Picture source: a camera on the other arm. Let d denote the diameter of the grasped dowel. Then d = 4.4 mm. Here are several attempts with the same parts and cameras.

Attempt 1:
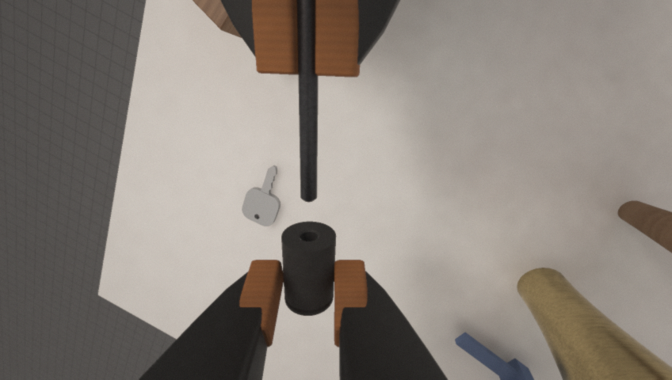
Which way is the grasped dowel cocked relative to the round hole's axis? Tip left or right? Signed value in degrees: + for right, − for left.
0

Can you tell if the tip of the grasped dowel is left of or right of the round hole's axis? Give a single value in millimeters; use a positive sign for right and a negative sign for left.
0.0

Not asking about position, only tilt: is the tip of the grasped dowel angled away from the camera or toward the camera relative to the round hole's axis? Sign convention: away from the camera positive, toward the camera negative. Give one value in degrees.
0

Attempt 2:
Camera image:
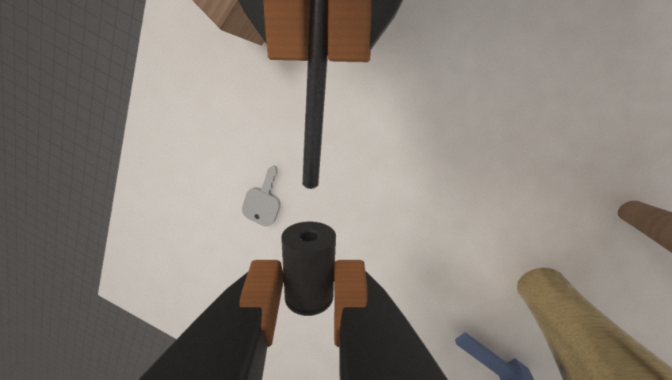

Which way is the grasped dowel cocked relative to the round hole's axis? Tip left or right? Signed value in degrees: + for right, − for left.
-3

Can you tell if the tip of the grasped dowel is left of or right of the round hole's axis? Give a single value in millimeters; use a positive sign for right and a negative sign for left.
+0.4

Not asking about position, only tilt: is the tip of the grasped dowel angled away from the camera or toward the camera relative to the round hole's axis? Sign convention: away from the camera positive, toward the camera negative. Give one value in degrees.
-1

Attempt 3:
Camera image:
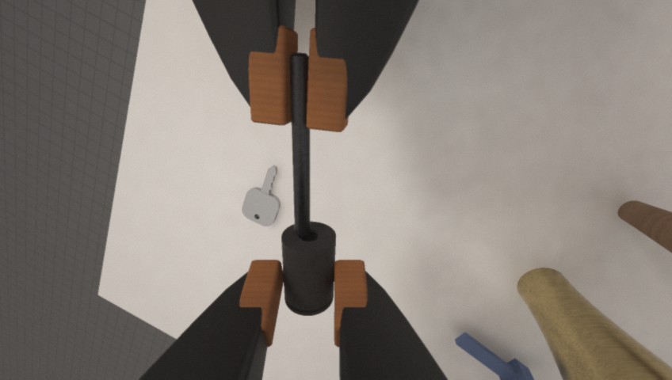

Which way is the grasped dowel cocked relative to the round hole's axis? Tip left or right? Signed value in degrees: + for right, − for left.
0

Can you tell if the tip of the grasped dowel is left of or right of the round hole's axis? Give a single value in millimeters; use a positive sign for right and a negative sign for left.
-1.8

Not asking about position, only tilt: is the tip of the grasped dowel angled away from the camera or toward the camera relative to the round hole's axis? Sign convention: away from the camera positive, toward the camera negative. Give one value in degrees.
0

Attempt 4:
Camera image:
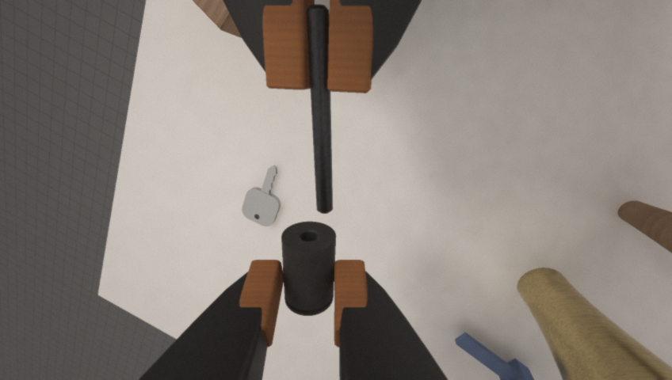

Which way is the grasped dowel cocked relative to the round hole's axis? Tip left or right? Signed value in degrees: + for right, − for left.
+3

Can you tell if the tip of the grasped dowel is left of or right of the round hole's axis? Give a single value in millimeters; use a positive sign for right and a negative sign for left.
+4.3

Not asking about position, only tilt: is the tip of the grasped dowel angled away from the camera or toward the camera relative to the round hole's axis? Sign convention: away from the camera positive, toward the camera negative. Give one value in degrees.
+2

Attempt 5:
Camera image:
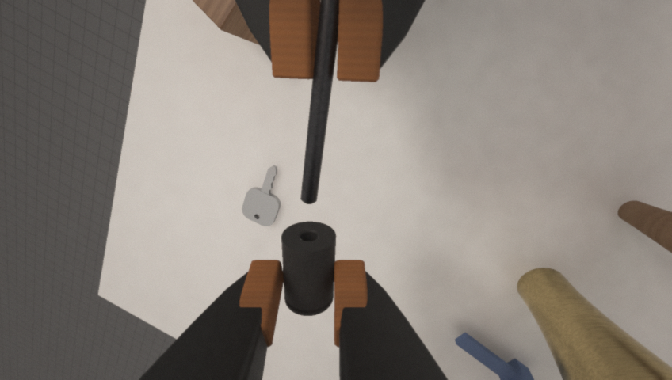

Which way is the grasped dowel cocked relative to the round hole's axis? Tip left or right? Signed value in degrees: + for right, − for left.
-6

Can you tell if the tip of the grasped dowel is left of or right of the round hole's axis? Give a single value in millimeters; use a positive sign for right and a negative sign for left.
-0.1

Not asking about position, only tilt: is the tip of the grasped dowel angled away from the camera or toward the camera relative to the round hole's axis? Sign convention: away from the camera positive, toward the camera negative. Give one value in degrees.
+2

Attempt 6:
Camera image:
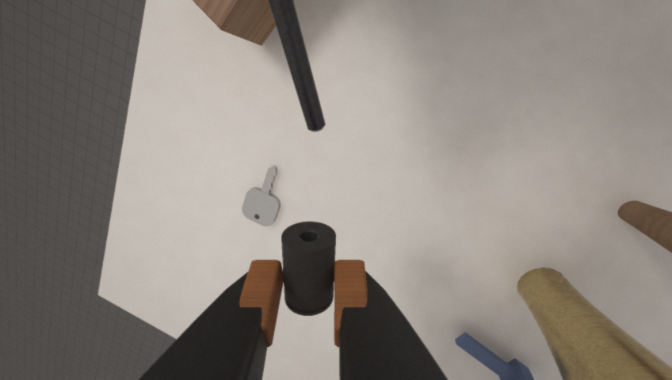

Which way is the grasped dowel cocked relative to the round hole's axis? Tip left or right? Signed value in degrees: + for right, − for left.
+16

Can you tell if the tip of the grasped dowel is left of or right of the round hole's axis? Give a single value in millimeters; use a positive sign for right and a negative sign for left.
+2.1

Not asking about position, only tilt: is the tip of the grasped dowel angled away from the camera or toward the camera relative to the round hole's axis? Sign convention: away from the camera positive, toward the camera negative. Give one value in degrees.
+11

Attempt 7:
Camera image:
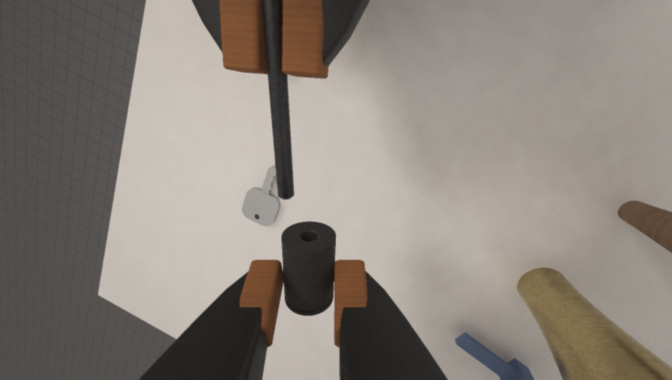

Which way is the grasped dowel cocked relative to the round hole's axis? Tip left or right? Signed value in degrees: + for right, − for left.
+2

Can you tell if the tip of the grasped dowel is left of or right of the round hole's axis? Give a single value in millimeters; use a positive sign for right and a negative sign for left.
-6.0

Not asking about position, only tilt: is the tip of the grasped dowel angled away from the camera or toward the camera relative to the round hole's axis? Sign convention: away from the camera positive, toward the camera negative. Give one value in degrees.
-2

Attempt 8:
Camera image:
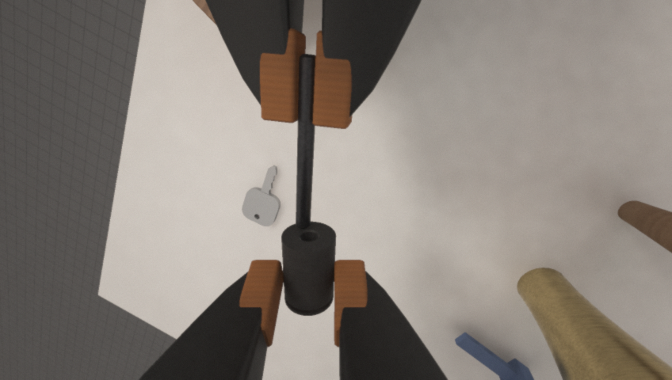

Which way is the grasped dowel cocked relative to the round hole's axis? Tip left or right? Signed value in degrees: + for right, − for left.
-2

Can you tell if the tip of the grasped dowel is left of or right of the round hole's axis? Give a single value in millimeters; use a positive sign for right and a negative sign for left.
-1.7

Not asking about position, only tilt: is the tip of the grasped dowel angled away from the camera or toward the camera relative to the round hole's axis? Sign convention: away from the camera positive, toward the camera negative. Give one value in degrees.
+1
